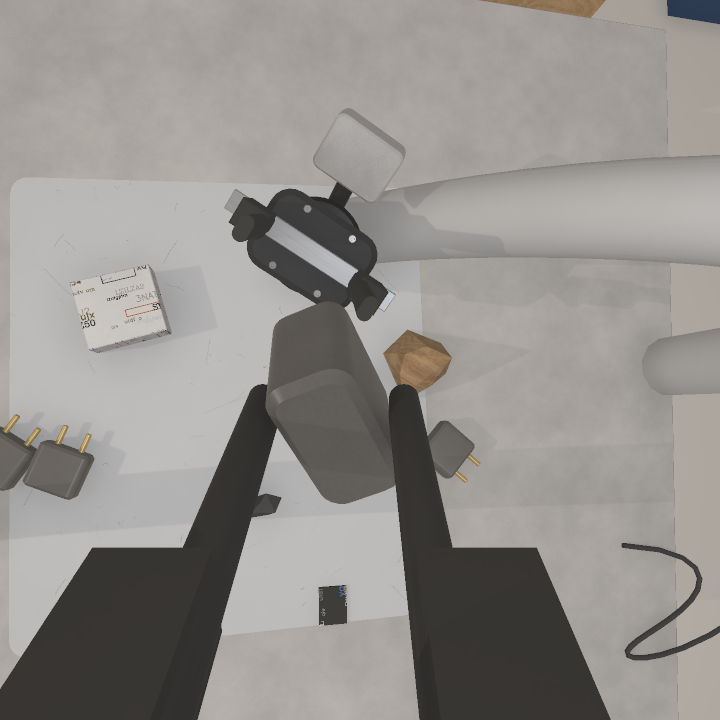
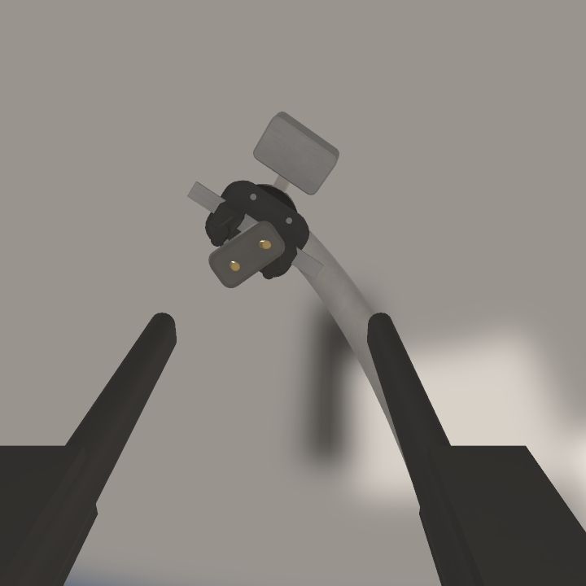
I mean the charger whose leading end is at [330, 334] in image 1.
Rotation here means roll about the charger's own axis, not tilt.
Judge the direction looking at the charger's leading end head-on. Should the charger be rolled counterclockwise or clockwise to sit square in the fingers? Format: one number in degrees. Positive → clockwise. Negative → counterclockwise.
-22

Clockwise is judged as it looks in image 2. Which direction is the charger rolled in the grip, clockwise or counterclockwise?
clockwise

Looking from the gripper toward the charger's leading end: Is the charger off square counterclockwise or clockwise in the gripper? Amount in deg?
counterclockwise, 22°

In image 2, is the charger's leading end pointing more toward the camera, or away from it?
toward

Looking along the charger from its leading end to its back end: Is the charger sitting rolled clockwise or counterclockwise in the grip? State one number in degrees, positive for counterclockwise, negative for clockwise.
-22
